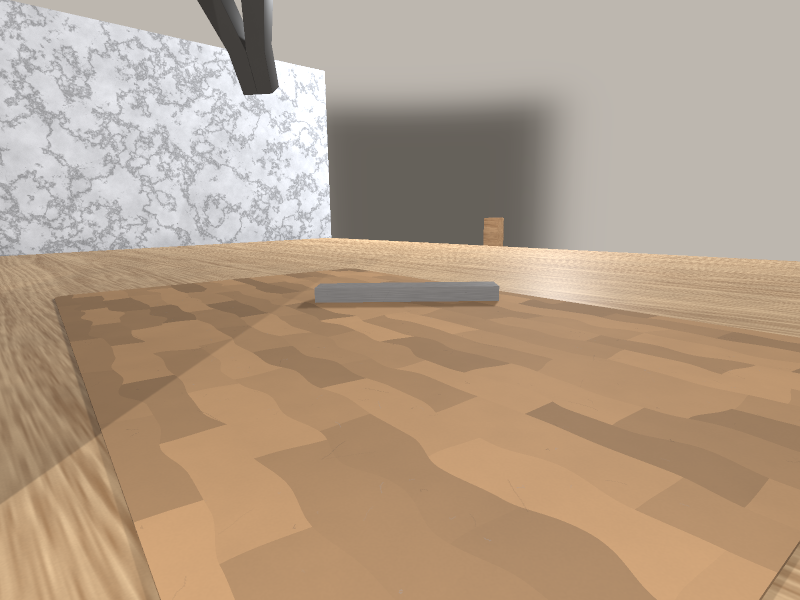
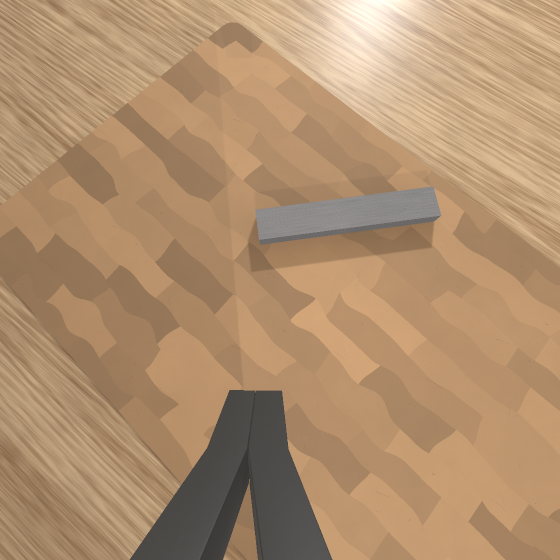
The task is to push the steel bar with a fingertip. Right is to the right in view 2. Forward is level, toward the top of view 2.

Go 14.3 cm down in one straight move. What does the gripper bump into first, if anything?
Nothing
